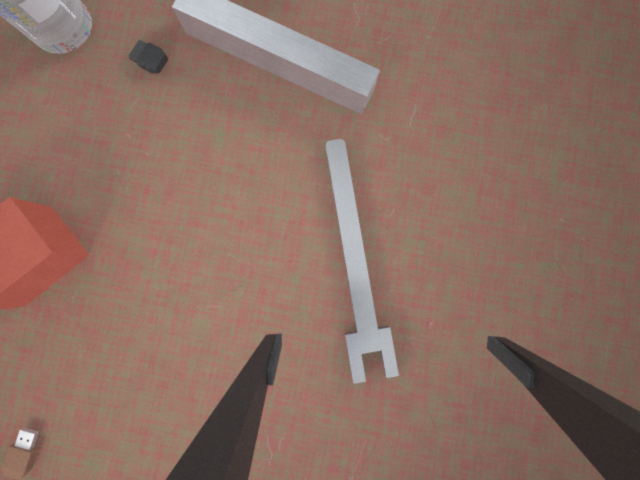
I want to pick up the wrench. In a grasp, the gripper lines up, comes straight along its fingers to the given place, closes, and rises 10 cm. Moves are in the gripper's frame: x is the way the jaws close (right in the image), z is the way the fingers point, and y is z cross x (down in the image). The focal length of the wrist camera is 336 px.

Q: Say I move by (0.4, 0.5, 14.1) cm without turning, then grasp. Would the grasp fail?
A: No

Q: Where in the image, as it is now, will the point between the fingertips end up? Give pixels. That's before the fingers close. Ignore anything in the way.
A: (355, 266)

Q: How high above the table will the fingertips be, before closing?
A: 0.6 cm

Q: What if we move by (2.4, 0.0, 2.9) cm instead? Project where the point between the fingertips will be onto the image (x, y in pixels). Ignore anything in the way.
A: (421, 313)

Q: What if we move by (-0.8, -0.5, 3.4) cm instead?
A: (356, 299)

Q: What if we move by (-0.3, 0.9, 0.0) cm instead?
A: (375, 361)
